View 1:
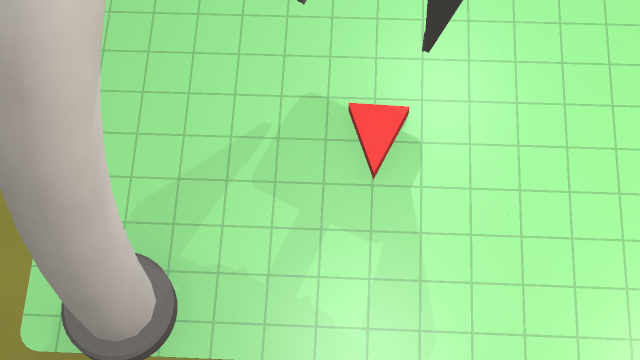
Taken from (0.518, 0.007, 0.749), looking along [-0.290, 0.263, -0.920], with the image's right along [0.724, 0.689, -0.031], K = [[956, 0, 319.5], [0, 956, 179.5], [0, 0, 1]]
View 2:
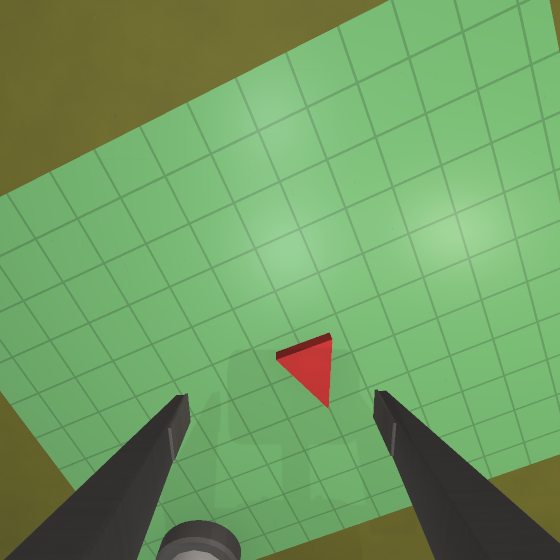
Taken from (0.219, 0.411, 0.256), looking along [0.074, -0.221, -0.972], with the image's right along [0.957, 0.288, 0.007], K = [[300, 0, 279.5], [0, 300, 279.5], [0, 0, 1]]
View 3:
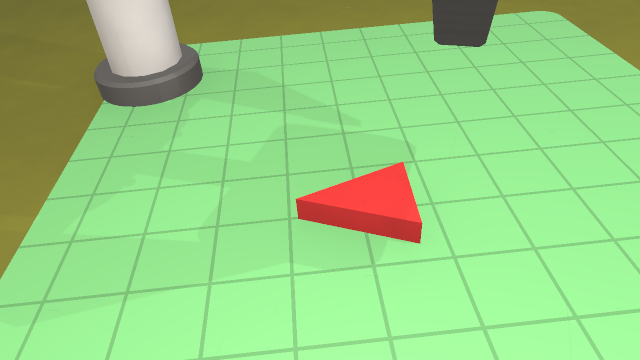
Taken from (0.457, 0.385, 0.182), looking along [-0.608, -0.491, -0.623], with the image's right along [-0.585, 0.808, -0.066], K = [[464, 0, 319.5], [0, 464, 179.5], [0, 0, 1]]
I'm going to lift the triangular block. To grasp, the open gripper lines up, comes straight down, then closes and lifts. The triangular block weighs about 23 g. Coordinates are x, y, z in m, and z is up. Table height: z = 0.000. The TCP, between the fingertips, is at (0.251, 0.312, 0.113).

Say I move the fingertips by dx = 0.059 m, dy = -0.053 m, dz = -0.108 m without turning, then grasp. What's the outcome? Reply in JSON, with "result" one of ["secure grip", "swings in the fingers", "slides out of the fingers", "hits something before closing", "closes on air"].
{"result": "secure grip"}

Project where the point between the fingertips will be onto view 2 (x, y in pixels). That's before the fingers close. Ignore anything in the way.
(323, 394)
